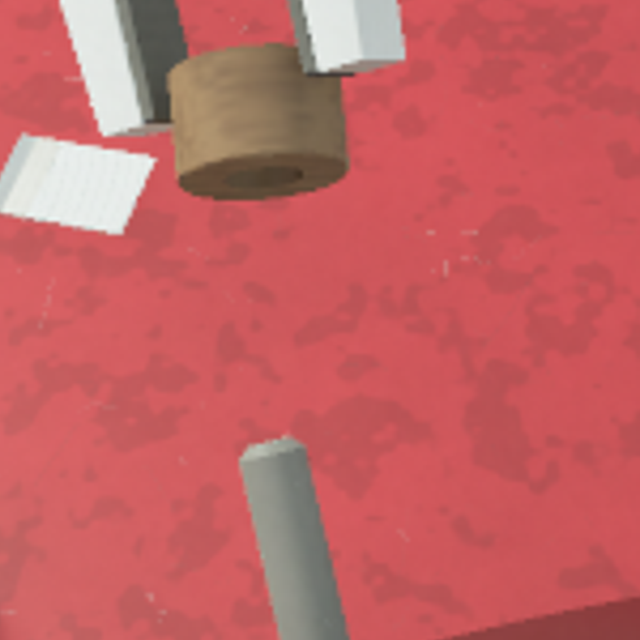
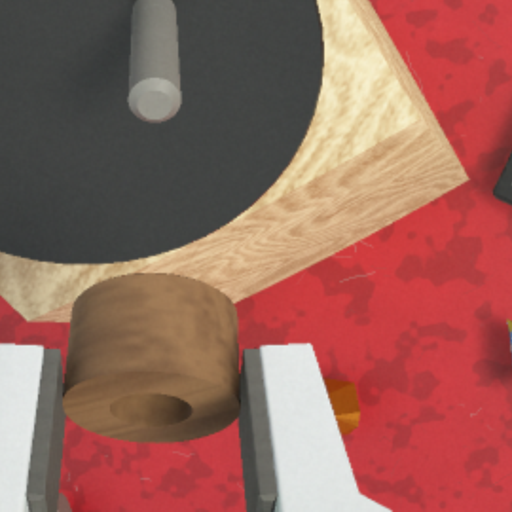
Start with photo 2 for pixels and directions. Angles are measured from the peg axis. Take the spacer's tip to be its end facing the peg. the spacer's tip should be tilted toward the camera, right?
no

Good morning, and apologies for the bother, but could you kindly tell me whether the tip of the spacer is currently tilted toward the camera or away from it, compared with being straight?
Toward

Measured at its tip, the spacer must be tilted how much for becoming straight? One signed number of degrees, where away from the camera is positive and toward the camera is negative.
+13°

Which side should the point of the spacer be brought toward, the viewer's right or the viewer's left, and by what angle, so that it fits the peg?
The viewer's left, 2°

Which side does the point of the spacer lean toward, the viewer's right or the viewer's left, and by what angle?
The viewer's right, 2°

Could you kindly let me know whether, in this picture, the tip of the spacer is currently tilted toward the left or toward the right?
The tip is tilted toward the right.

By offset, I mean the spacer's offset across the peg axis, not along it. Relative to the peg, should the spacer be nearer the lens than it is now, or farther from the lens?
Nearer

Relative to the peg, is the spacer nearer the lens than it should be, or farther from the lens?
Farther

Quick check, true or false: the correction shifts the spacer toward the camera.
True
